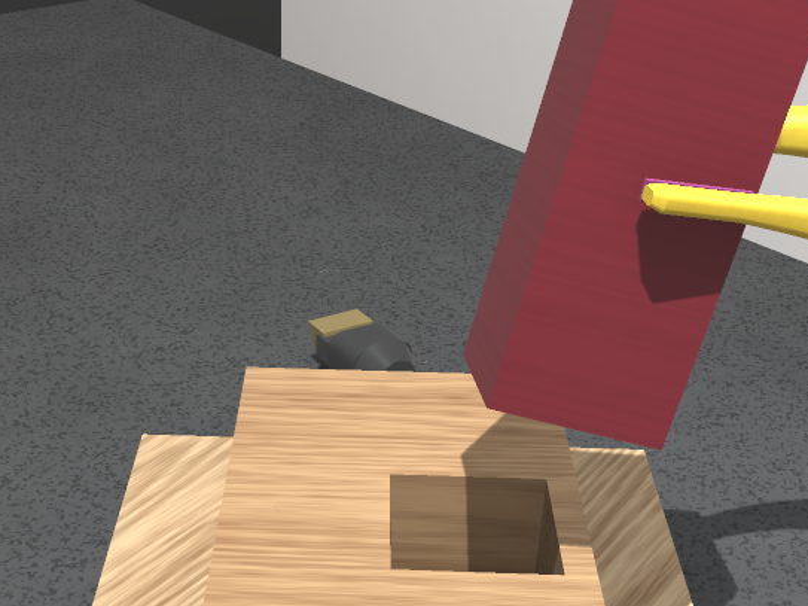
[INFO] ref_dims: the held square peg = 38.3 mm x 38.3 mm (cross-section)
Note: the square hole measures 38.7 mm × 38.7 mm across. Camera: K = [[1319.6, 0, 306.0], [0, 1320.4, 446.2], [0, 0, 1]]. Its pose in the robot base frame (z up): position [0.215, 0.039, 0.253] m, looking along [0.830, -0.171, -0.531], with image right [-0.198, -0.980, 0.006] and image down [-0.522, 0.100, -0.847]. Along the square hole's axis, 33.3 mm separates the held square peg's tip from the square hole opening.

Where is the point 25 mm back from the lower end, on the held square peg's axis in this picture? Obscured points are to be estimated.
[593, 292]
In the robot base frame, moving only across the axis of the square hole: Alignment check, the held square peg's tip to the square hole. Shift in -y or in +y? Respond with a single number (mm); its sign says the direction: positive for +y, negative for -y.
15.9
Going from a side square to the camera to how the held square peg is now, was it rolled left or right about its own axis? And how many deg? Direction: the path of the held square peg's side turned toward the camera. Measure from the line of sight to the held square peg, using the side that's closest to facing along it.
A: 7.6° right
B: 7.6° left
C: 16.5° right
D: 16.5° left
C
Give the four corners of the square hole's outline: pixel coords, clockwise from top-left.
[389, 474], [546, 479], [564, 575], [390, 569]
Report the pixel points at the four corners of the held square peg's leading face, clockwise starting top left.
[462, 354], [617, 392], [661, 450], [486, 408]
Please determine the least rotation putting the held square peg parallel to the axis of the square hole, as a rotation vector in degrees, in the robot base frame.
[-16, -8, 0]
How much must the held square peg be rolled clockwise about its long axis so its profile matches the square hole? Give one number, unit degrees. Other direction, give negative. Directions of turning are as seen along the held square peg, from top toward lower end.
2.4
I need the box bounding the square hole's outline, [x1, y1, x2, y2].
[389, 474, 564, 575]
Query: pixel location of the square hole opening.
[472, 521]
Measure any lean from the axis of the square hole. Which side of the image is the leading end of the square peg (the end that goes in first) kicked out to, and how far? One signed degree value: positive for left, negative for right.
11.7°
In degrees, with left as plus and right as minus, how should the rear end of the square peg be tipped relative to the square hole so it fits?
+11.7°
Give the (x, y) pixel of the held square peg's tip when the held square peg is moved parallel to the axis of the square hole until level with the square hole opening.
[541, 522]
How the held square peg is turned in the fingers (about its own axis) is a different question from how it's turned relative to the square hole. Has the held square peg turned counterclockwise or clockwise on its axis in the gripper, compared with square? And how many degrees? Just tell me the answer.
9.2° clockwise
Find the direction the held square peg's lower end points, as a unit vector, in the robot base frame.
[-0.14, 0.28, -0.95]
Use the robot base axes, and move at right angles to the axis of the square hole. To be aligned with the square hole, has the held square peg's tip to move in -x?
No
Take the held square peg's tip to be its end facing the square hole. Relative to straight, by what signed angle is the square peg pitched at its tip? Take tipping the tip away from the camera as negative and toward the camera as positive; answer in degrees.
+14.0°
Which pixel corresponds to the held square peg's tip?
[556, 399]
